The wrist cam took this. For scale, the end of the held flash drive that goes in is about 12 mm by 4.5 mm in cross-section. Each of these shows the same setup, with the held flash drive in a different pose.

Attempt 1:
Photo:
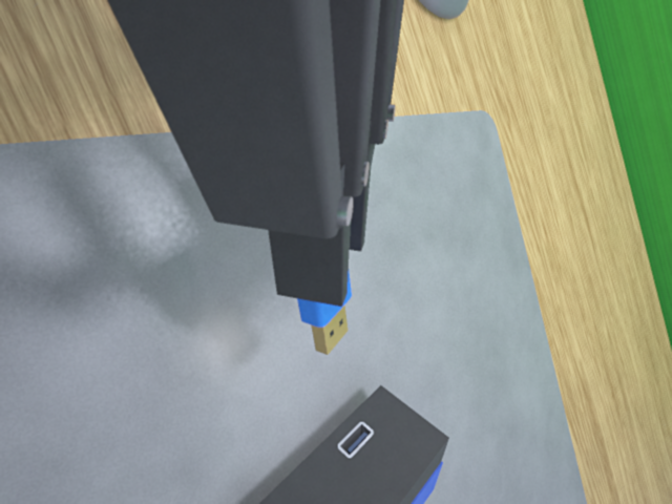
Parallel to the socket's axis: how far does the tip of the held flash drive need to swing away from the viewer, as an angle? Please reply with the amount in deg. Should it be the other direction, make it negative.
6
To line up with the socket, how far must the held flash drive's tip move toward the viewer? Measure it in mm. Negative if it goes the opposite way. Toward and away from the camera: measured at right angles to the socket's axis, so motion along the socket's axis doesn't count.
1.3
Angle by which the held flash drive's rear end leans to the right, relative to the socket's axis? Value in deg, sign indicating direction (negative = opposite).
-8
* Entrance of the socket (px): (355, 439)

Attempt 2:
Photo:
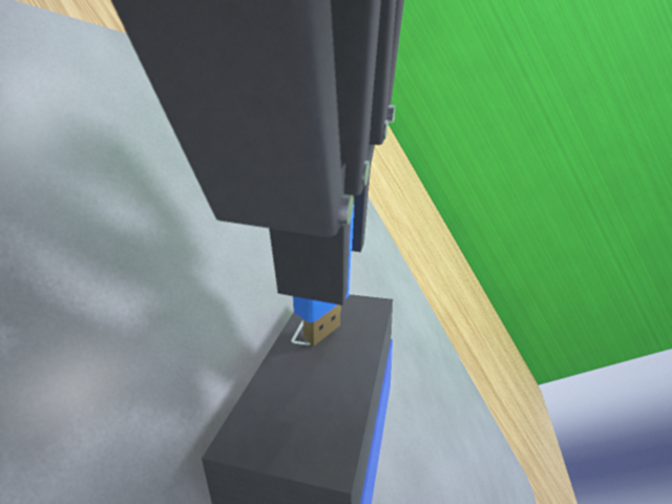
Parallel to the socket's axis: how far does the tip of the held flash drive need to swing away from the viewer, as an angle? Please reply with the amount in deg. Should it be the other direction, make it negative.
-11
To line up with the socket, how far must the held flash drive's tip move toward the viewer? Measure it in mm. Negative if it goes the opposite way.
-3.7
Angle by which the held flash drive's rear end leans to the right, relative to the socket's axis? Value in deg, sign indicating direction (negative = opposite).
1
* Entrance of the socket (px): (307, 330)

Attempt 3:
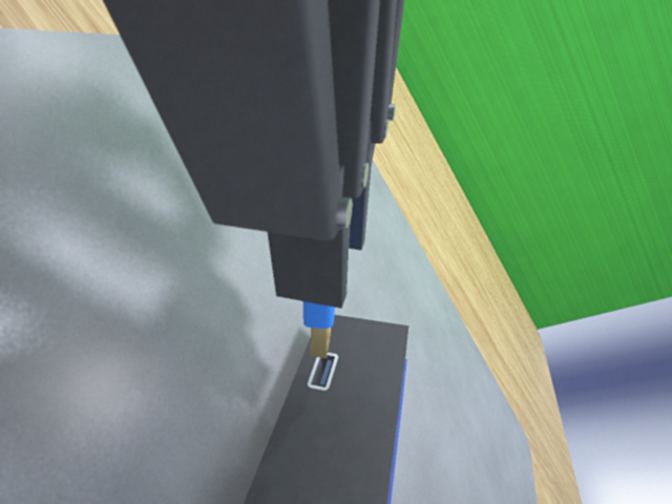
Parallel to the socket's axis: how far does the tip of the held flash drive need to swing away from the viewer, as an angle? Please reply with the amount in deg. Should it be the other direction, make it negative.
8
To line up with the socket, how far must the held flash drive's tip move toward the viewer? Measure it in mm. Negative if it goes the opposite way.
0.0
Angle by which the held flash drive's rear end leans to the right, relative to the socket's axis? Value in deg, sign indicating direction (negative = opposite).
3
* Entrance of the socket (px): (323, 370)

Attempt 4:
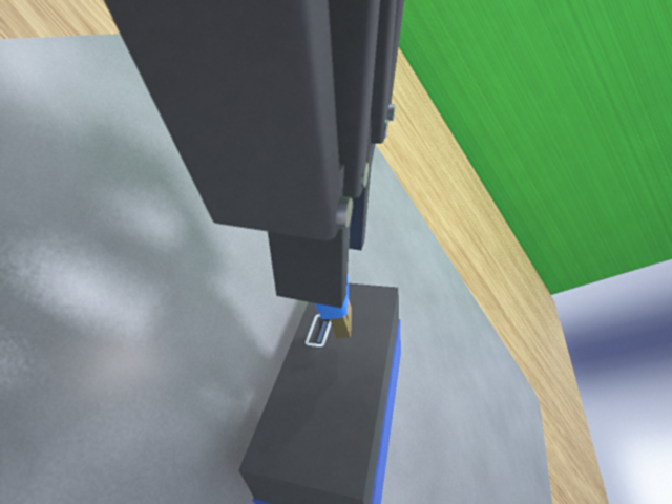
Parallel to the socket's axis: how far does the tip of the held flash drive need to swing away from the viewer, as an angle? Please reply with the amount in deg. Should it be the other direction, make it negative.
-1
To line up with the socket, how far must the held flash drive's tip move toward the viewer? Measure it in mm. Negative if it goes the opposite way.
-8.2
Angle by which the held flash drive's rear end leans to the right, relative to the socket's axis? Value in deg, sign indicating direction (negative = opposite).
-8
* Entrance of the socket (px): (319, 329)

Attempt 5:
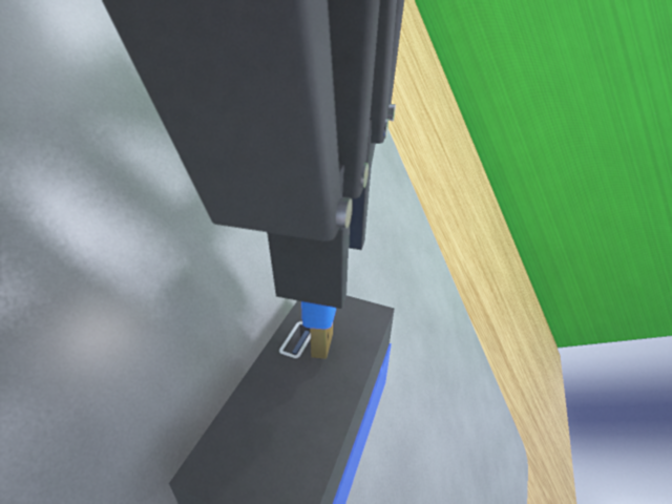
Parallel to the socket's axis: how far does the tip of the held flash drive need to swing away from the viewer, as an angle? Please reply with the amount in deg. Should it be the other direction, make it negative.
10
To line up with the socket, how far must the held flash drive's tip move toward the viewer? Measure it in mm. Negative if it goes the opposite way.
-5.3
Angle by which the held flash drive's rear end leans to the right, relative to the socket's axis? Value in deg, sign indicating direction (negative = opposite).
-1
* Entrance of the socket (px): (298, 339)
